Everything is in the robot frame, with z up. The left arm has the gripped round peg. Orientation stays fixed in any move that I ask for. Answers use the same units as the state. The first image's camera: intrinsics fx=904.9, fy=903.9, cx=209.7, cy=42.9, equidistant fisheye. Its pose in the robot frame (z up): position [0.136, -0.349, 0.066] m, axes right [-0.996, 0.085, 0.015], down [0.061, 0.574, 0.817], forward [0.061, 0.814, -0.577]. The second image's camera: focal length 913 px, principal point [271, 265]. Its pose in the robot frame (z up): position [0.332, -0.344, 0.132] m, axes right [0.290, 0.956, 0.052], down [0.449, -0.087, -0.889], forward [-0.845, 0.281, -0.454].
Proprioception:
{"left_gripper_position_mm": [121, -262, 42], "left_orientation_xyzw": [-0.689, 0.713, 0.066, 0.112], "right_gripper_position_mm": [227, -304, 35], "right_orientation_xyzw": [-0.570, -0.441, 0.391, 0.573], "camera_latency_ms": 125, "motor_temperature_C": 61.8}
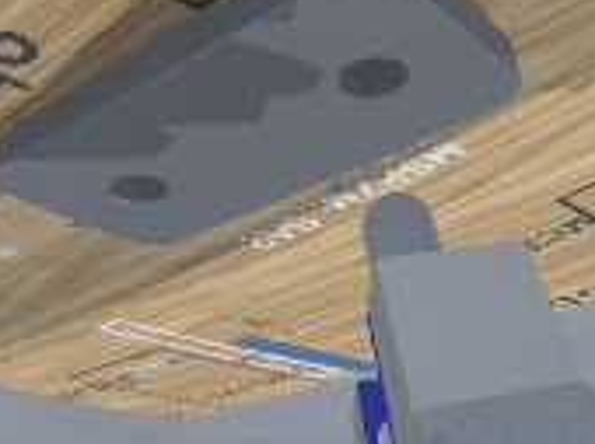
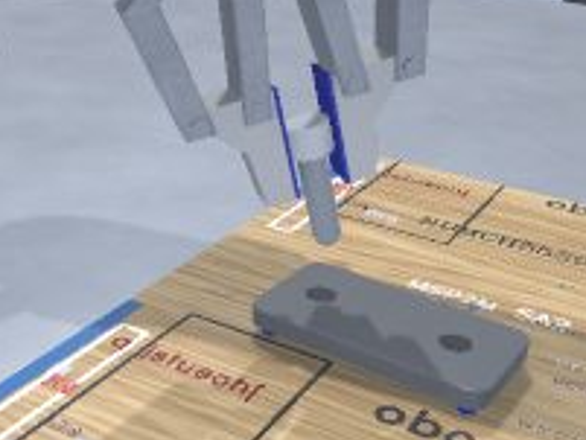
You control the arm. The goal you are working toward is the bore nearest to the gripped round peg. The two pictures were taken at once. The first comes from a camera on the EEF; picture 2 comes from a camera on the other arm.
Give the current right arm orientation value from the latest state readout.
[-0.570, -0.441, 0.391, 0.573]
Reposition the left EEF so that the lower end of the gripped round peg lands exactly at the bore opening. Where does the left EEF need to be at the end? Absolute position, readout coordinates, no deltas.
[122, -263, 27]
